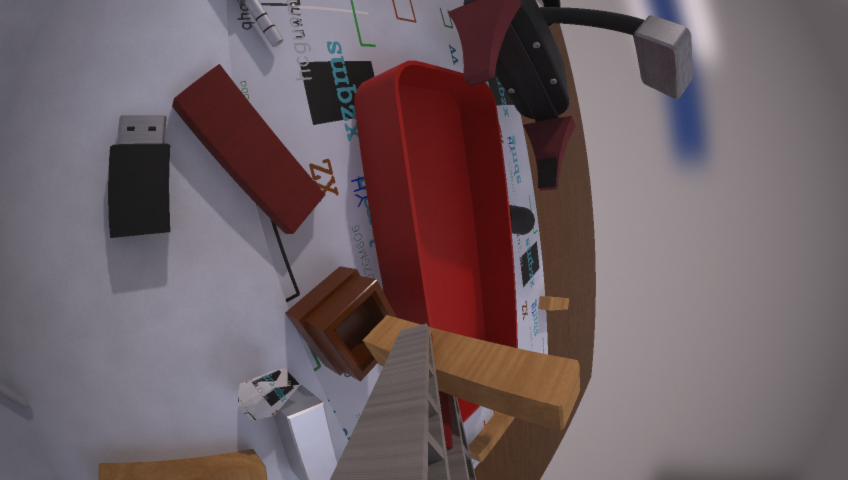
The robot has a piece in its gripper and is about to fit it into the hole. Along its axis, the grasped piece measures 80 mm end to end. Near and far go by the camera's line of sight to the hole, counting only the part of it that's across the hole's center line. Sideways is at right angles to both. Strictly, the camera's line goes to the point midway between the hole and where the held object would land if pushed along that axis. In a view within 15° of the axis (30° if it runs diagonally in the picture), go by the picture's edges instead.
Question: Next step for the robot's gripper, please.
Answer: It's lined up and straight, so push it straight in.
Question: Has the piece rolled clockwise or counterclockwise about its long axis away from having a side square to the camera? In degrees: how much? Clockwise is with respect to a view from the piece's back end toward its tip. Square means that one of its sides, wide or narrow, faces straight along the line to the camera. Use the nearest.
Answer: clockwise, 29 degrees
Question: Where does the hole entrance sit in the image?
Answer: (368, 331)
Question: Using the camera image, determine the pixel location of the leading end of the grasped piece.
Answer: (381, 339)
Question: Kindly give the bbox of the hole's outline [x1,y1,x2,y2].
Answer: [337, 295, 395, 367]
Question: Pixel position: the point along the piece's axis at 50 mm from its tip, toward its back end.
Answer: (483, 374)
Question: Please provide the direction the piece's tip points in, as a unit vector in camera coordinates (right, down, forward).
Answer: [-0.75, -0.03, 0.66]
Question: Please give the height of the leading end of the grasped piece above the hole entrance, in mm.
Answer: 7.6 mm
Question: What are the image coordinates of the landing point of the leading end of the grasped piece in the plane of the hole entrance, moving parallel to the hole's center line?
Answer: (370, 335)
